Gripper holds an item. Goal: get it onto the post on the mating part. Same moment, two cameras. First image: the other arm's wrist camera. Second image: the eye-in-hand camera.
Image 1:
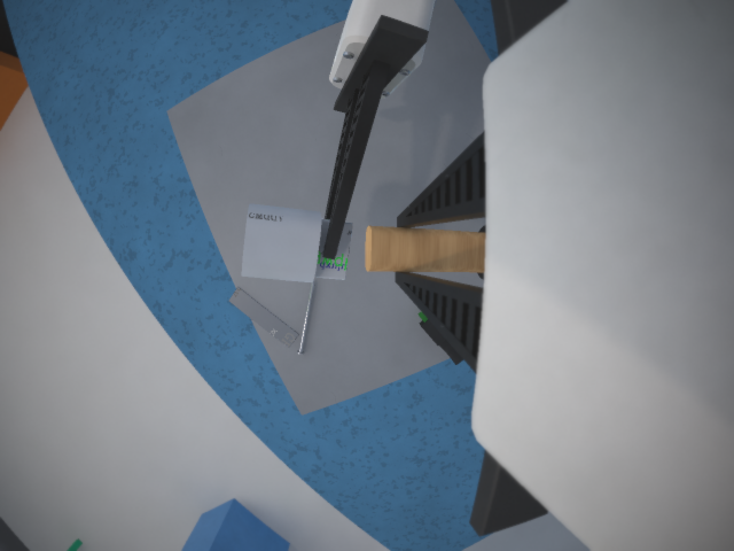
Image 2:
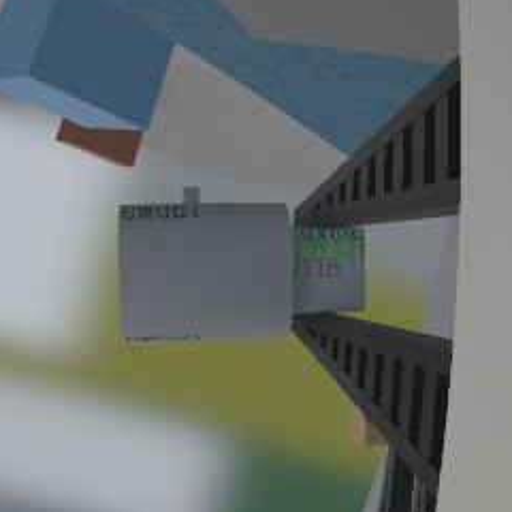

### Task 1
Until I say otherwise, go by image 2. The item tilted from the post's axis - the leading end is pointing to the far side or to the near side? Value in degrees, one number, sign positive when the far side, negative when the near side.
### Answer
5
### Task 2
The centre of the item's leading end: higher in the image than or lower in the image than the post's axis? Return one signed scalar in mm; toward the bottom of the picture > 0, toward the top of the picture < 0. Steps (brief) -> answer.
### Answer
Leading end at (346, 268), post at (356, 424)
Gap along the axis ≈ 1.3 mm
Pushed straight on, it lands at (352, 268)
Its miss has a component of 156.8 px toward the top of the picture
Scale that way ≈ 4.59 px/mm
Offset = 156.8 / 4.59 = 34.2 mm
Final answer: -34.2
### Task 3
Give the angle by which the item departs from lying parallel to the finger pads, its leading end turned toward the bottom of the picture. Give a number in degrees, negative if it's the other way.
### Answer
-4
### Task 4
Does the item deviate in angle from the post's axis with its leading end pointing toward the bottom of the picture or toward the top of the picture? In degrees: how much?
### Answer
up, 1 deg
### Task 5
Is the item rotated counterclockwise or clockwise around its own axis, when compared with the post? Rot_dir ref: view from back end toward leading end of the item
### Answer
clockwise
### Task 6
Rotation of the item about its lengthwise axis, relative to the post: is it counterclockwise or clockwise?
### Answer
clockwise
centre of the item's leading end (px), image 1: (345, 249)
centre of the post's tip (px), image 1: (368, 248)
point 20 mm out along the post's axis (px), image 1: (318, 247)
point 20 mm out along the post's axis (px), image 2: (265, 428)
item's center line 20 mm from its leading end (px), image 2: (256, 270)
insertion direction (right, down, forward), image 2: [1.00, -0.02, 0.01]
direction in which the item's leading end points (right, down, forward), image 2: [0.99, -0.03, 0.10]
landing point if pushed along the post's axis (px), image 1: (347, 250)
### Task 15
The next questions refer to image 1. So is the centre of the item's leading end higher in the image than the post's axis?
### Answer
no
